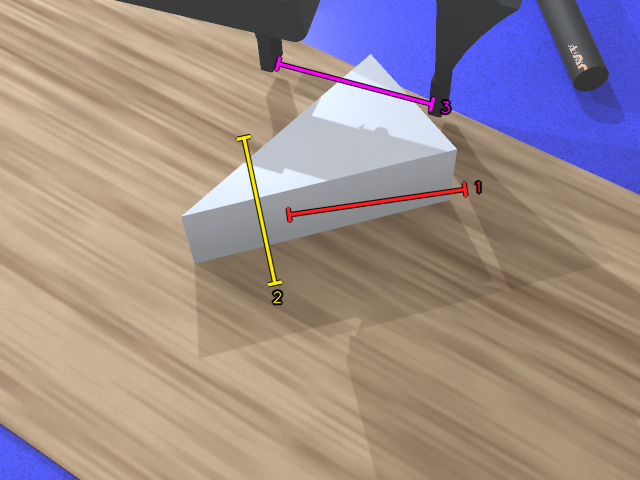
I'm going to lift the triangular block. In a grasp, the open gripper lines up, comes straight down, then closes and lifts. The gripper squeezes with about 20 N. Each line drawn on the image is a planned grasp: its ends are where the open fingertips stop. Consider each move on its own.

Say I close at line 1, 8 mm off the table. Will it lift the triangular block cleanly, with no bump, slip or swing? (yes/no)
no

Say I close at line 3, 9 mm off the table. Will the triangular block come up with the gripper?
No
